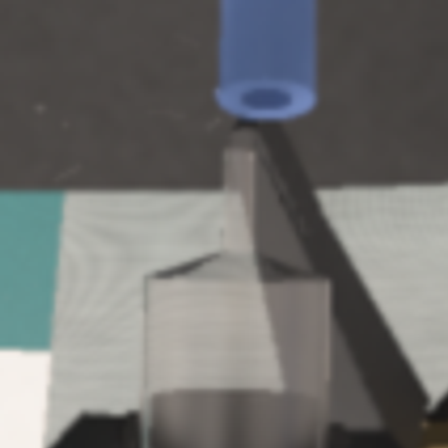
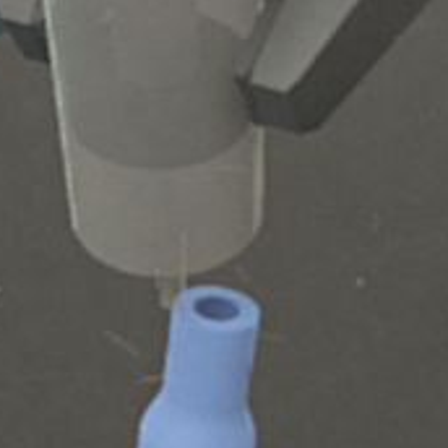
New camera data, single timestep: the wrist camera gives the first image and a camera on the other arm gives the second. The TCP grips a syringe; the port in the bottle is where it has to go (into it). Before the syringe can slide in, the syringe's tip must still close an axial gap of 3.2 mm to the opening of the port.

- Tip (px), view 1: (239, 151)
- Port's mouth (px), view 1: (266, 99)
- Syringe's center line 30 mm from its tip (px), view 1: (233, 420)
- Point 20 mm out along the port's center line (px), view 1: (262, 281)
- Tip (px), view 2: (172, 300)
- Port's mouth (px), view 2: (216, 308)
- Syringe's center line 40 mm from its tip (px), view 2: (153, 7)
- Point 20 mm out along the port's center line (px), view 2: (238, 155)
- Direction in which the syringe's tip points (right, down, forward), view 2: [0.11, 0.63, 0.77]
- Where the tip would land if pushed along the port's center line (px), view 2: (169, 324)
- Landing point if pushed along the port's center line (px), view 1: (240, 124)
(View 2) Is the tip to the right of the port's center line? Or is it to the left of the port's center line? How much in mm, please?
Left, 5.3 mm
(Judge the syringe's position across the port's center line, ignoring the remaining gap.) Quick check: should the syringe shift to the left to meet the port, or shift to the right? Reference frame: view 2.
It should shift to the right.
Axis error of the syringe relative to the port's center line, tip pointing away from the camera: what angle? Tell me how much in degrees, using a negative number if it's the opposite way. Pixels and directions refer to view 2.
16
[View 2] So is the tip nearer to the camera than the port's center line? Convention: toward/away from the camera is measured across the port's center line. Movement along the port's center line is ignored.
Yes
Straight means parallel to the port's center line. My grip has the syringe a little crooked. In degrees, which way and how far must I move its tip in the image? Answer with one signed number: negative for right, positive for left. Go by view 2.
7°
